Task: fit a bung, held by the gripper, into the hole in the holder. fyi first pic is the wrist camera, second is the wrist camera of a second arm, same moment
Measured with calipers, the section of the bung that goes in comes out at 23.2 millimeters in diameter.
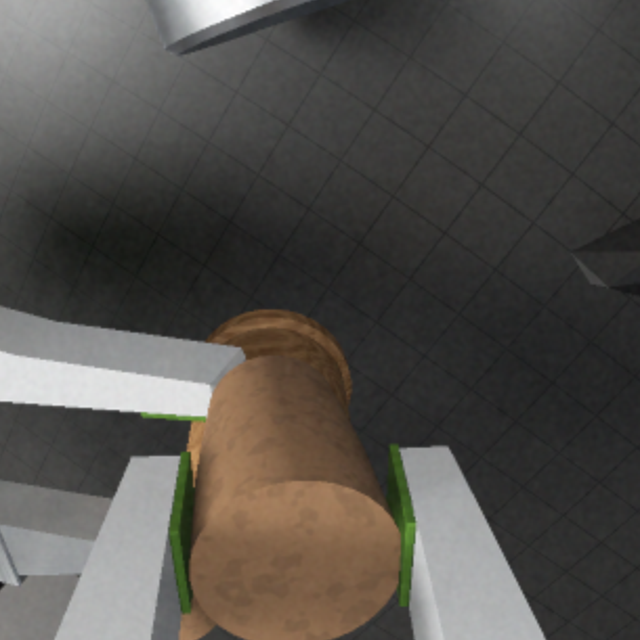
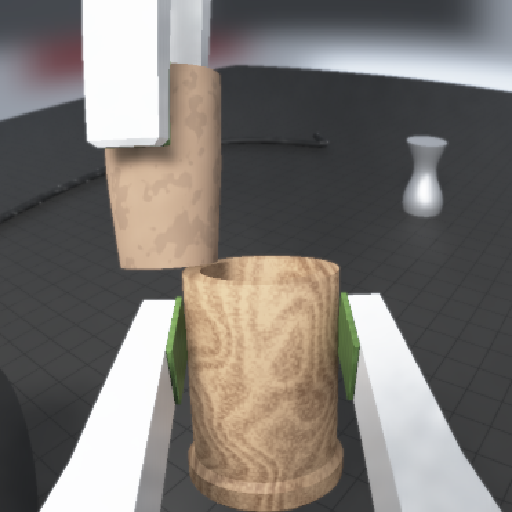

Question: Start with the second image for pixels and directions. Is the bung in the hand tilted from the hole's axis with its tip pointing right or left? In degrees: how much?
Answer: 1° right
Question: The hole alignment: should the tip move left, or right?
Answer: right
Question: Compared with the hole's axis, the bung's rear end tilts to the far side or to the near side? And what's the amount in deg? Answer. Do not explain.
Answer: 5° to the far side
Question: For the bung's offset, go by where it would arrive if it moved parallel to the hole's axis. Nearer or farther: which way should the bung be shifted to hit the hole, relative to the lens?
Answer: Nearer
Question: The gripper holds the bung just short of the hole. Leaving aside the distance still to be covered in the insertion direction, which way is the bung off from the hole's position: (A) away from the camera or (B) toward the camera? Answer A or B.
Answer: A
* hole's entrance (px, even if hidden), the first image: (271,507)
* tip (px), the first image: (272,413)
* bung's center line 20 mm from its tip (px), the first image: (284,486)
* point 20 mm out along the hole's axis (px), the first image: (271,589)
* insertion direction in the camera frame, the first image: [-0.02, -0.47, 0.88]
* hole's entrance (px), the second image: (260,268)
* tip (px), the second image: (169,263)
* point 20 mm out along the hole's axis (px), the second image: (257,164)
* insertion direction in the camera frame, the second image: [0.03, 0.99, 0.15]
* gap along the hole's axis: 1 mm
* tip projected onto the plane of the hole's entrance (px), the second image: (169,268)
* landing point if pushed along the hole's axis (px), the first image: (272,410)
